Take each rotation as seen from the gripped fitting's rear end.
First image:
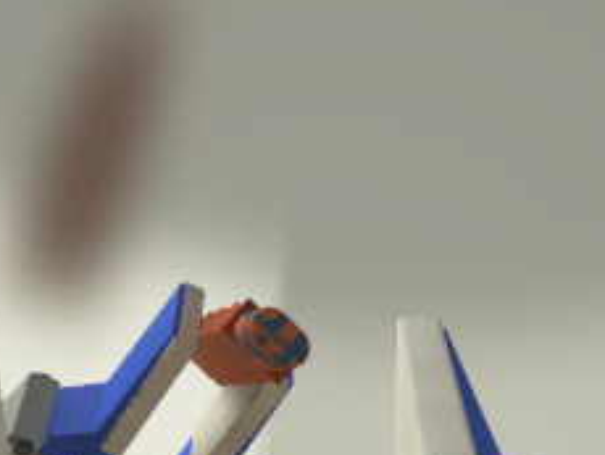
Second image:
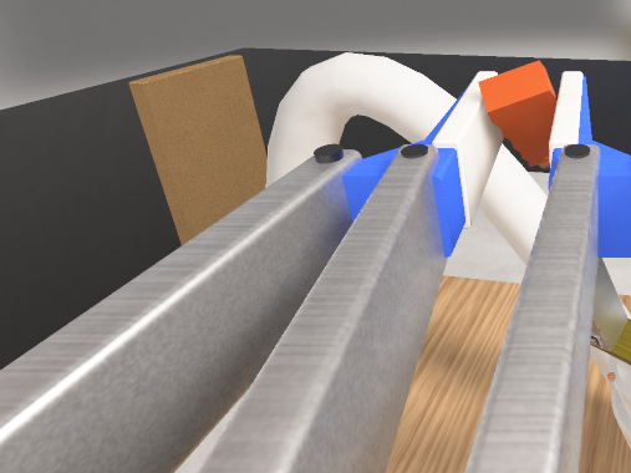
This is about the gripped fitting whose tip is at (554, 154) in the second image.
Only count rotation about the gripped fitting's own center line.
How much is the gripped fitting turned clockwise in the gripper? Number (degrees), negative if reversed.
-20
